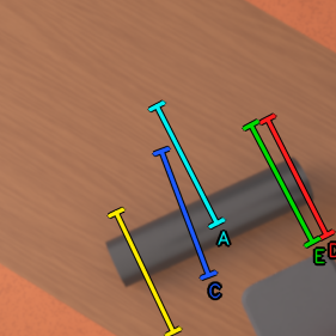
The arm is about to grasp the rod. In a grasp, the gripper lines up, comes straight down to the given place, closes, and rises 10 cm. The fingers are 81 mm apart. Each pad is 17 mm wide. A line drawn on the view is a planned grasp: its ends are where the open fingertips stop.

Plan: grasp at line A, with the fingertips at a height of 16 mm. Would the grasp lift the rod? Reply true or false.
false
